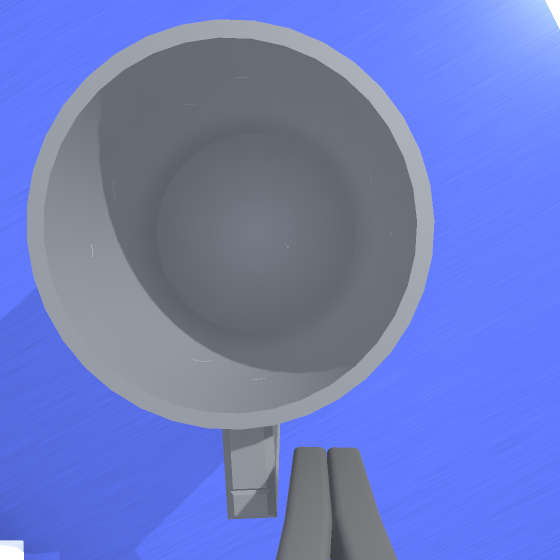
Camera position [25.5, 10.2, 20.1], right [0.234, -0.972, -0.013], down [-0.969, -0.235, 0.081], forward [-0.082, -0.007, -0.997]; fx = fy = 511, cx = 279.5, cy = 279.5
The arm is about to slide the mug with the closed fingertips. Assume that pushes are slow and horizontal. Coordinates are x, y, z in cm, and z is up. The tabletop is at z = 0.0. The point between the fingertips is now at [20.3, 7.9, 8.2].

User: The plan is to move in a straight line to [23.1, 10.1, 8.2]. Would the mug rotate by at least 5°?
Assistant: No.

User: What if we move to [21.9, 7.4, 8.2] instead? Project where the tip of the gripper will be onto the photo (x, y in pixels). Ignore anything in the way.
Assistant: [362, 412]

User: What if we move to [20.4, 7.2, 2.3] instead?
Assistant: [332, 399]
